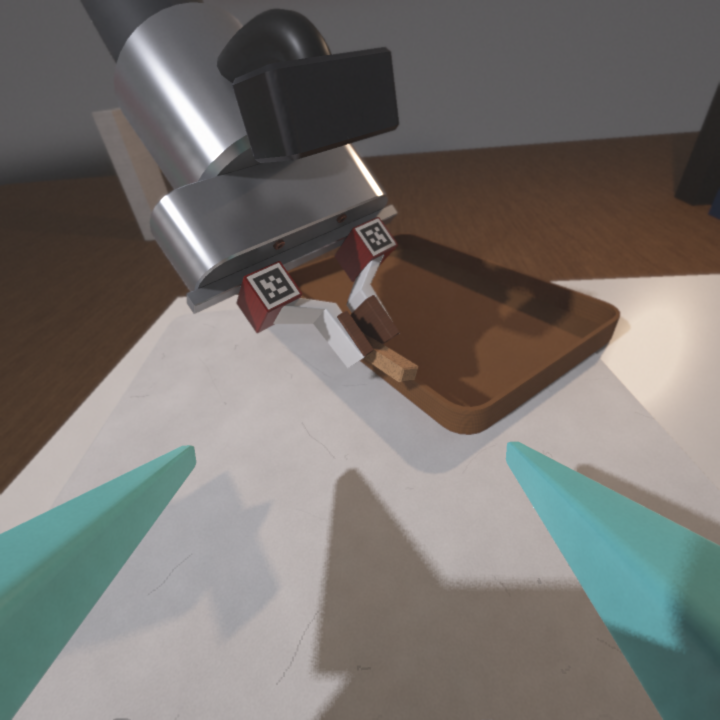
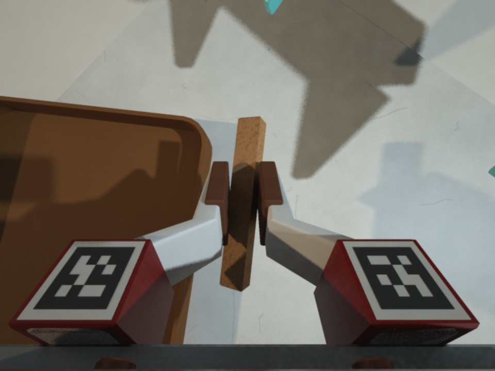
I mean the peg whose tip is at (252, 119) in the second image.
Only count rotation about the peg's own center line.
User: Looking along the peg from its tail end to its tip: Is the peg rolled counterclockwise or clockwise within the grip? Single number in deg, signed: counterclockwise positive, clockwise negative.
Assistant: 25
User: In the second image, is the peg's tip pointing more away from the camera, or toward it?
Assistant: away
